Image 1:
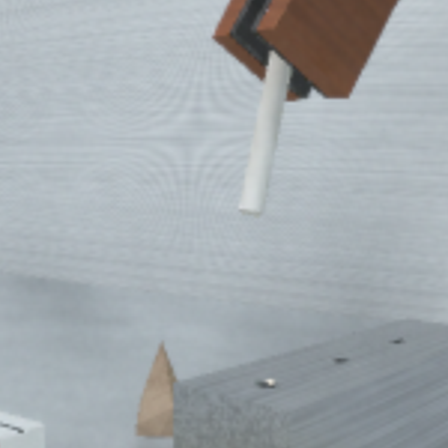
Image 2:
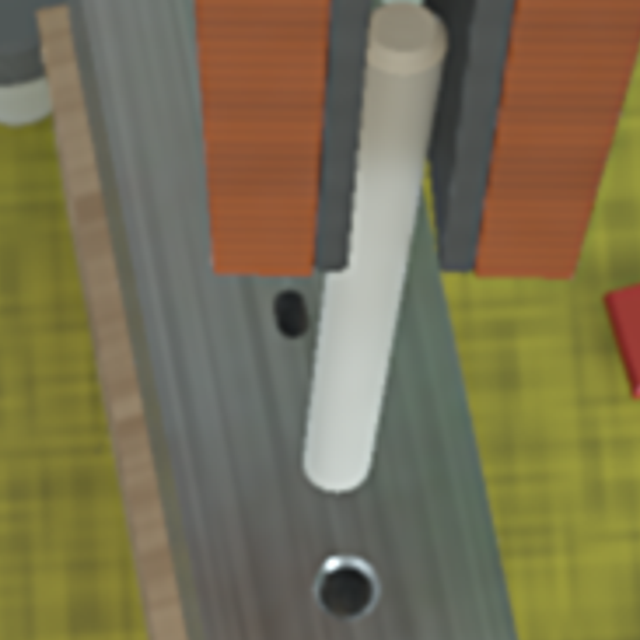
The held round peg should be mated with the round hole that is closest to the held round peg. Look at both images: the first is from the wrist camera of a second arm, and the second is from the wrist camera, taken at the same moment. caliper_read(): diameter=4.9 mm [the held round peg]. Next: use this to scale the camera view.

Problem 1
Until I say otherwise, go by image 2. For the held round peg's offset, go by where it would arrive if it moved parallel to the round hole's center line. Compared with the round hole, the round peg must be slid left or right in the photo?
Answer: Right

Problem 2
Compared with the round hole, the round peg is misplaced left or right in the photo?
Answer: Left

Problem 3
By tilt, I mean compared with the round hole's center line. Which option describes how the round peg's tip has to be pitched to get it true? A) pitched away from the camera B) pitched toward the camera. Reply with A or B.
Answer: A

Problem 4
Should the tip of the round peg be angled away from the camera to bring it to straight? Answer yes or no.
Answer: yes

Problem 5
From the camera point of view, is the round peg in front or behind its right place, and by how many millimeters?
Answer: In front, 3.0 mm

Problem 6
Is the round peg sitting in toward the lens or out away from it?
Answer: in

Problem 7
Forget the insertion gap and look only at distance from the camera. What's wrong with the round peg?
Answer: Too close to the camera.
